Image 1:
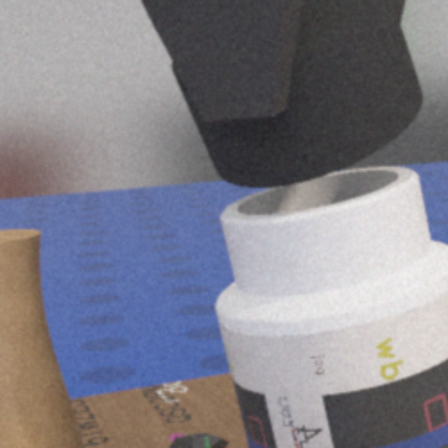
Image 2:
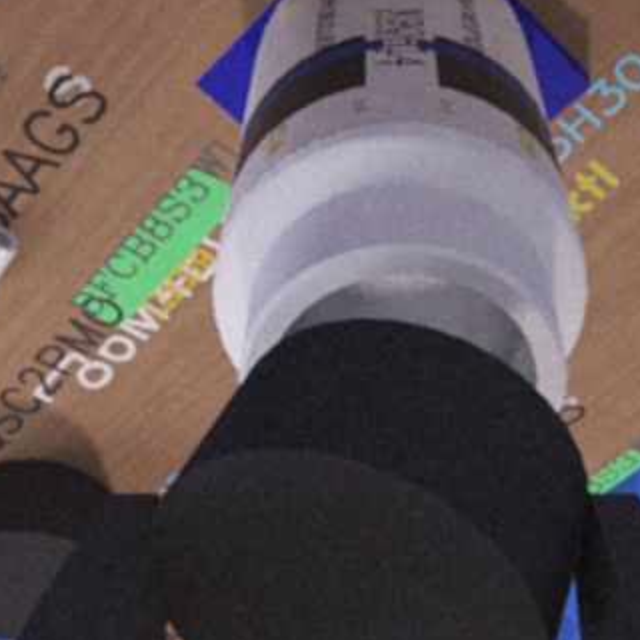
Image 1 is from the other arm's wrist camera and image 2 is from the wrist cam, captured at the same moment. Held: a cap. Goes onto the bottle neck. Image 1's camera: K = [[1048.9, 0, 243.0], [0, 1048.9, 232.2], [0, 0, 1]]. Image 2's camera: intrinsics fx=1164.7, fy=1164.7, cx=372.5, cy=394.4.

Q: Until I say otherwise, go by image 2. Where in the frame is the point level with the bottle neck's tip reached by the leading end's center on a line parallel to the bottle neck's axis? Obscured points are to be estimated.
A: (402, 406)
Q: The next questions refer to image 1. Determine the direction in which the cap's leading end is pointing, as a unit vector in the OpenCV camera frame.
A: [0.36, 0.82, 0.45]
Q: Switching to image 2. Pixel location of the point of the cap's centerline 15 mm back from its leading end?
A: (371, 545)
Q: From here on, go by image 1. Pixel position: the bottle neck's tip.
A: (317, 191)
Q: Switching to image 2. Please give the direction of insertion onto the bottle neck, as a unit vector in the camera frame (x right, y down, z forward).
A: [0.00, -0.62, 0.79]
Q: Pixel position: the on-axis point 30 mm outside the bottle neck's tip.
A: (407, 528)
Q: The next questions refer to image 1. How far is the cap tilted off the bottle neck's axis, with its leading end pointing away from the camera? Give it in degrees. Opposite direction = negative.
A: +16
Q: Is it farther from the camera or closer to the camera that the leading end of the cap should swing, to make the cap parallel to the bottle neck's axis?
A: closer
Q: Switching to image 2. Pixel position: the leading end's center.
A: (404, 474)
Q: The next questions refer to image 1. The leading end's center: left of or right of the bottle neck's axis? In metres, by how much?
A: 0.0031 m right
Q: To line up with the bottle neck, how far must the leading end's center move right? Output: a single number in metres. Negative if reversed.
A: -0.0031
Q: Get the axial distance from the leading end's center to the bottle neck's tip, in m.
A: 0.0155
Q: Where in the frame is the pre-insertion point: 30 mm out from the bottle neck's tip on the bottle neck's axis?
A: (292, 72)
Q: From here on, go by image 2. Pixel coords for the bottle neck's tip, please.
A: (402, 388)
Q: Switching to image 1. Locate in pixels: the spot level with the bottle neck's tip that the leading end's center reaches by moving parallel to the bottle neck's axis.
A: (330, 190)
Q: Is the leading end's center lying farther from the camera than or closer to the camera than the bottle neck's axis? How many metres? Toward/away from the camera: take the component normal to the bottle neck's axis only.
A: 0.0016 m closer
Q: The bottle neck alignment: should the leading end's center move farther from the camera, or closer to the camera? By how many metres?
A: 0.0016 m farther
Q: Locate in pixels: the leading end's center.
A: (317, 129)
